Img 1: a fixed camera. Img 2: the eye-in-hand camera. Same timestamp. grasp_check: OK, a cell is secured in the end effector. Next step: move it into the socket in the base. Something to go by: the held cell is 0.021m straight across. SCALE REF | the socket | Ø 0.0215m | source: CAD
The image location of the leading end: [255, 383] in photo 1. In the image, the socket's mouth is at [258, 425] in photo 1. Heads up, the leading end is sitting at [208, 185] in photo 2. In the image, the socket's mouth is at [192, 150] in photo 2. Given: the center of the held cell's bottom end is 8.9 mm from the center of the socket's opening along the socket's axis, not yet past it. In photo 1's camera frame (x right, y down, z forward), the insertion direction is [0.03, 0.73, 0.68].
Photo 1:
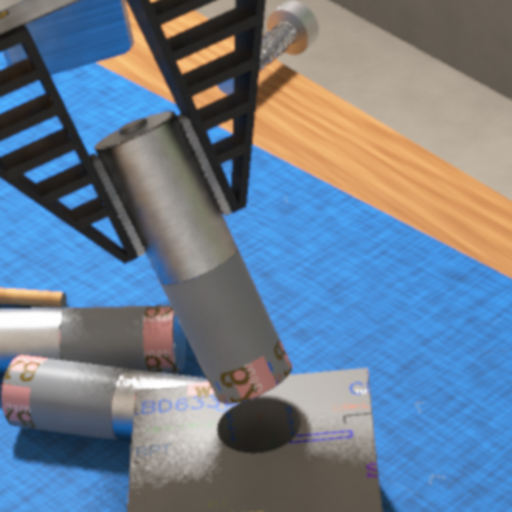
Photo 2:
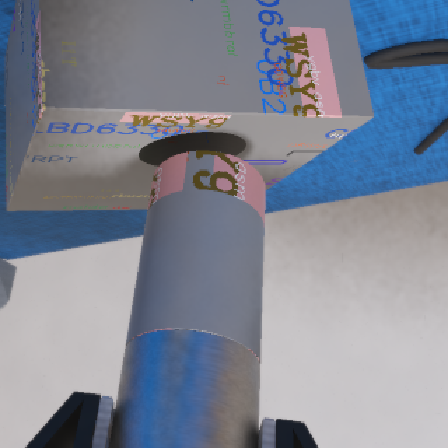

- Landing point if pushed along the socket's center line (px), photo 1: [259, 410]
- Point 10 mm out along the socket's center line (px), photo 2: [197, 199]
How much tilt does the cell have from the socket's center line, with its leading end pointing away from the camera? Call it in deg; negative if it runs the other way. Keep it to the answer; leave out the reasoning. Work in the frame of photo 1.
-19
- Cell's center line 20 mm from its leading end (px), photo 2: [199, 280]
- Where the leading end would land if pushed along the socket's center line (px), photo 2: [203, 140]
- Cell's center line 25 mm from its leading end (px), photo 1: [214, 297]
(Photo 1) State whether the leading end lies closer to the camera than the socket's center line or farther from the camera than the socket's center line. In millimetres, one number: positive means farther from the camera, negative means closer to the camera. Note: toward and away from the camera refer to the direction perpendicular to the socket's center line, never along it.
5.9
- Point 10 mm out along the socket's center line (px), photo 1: [254, 395]
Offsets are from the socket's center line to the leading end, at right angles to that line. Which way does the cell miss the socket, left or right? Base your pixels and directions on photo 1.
right
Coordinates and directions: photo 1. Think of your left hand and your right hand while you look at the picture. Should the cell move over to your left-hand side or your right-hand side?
It should move over to the left-hand side.
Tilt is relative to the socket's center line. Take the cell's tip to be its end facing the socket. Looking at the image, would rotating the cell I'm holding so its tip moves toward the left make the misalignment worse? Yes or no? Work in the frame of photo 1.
No
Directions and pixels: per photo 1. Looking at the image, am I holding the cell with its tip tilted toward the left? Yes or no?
No
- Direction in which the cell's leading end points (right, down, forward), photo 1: [0.35, 0.83, 0.43]
